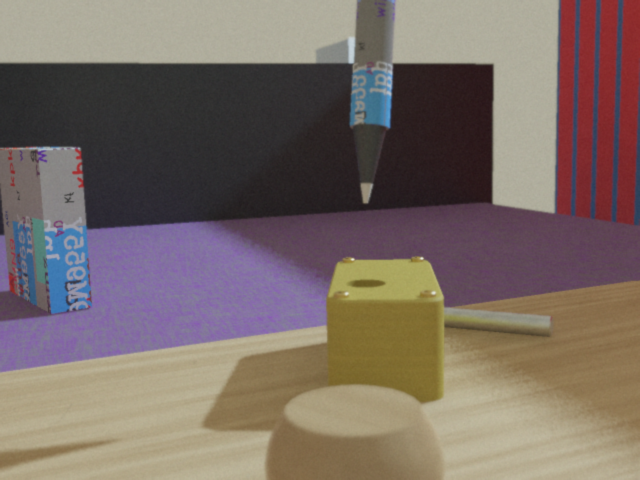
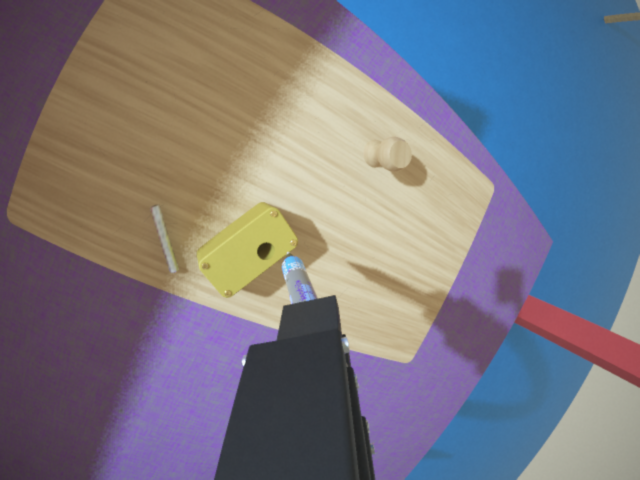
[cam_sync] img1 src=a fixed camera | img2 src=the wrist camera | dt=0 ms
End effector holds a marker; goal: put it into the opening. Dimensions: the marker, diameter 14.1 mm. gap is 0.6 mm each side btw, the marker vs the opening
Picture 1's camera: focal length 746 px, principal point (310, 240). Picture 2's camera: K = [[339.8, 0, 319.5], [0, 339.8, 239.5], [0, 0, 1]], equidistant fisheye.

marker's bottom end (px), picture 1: (365, 202)
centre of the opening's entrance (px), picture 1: (365, 283)
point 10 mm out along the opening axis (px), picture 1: (365, 257)
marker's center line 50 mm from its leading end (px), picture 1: (372, 64)
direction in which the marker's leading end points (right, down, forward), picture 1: [-0.06, 1.00, -0.04]
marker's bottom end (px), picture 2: (288, 252)
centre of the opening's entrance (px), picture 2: (266, 251)
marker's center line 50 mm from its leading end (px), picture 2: (297, 280)
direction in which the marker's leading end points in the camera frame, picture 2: [-0.20, -0.29, 0.94]
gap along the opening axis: 31.7 mm
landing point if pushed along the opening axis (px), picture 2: (276, 242)
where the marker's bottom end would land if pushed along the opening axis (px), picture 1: (367, 289)

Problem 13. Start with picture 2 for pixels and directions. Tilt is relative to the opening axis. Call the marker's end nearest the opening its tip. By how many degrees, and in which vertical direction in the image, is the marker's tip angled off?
3° up

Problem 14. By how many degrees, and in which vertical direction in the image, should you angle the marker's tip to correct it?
3° down

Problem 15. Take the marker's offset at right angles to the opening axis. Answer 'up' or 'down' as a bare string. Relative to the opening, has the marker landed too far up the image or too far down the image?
up

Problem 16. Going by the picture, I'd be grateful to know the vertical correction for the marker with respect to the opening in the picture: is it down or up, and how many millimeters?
Down, 6.5 mm

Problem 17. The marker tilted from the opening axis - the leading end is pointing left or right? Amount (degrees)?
right, 12 degrees

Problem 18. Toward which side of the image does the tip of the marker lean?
Right
